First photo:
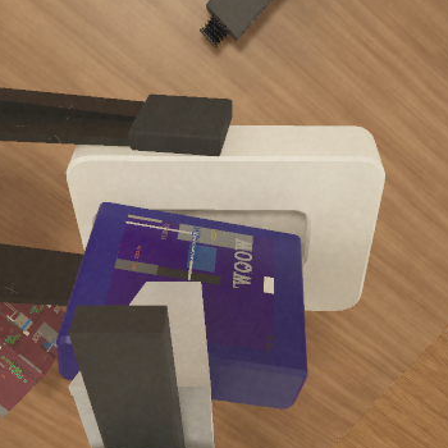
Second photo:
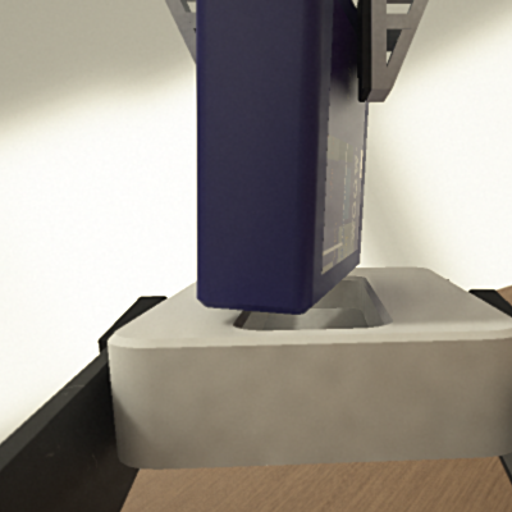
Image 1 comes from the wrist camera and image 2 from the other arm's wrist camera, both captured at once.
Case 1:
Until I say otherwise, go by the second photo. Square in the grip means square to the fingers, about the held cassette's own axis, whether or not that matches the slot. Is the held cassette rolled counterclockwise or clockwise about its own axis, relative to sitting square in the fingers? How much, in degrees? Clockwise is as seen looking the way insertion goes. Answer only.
Clockwise, 11°

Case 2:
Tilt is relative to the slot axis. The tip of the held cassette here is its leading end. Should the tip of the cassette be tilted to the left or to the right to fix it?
The tip should be tilted to the right.

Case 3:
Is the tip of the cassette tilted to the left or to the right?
The tip is tilted to the left.

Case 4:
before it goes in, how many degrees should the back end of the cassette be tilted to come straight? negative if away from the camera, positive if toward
-2°

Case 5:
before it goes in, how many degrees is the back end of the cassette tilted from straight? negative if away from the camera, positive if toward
+2°

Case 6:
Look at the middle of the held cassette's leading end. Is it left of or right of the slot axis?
Left

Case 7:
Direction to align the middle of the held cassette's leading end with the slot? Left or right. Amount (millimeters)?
Right, 3.5 mm

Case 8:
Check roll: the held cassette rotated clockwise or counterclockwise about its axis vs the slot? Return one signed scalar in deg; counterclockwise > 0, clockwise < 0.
-11
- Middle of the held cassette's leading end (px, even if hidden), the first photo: [199, 238]
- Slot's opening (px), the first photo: [202, 241]
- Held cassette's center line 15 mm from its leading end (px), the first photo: [194, 274]
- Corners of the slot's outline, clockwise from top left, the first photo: [93, 212], [309, 212], [303, 268], [105, 268]
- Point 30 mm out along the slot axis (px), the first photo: [196, 312]
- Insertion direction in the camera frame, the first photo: [0.00, -0.70, 0.71]
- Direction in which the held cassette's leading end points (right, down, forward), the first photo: [0.04, -0.74, 0.67]
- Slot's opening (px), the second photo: [314, 295]
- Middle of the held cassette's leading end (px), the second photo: [295, 282]
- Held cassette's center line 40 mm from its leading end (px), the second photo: [303, 56]
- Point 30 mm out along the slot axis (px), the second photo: [310, 132]
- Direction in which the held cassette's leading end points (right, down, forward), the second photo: [-0.05, 0.98, 0.21]
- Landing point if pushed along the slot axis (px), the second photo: [296, 296]
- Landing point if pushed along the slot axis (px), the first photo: [199, 232]

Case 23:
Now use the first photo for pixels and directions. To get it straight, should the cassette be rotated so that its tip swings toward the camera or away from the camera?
Away from the camera

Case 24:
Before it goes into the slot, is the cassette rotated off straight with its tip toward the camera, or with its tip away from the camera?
It's rotated with its tip toward the camera.
